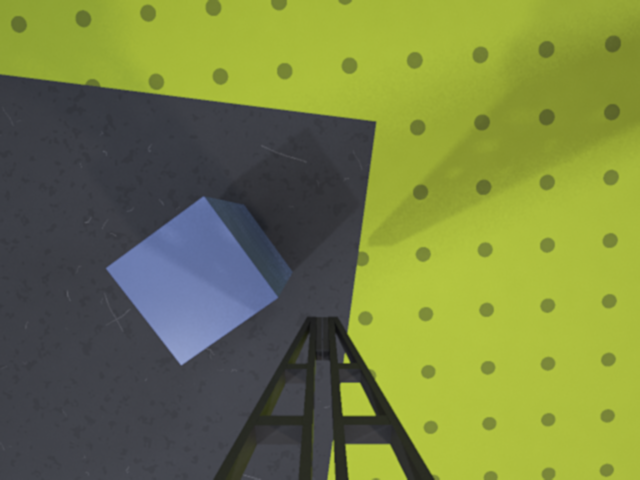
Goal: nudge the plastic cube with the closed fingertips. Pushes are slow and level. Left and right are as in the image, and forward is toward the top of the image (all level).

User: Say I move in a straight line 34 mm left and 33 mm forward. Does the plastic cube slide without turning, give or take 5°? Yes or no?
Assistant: No

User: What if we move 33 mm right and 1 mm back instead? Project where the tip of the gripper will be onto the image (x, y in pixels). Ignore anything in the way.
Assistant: (397, 323)

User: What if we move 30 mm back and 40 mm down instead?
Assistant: (322, 342)

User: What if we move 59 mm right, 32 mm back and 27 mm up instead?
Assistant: (497, 445)

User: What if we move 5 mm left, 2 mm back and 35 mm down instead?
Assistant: (313, 300)
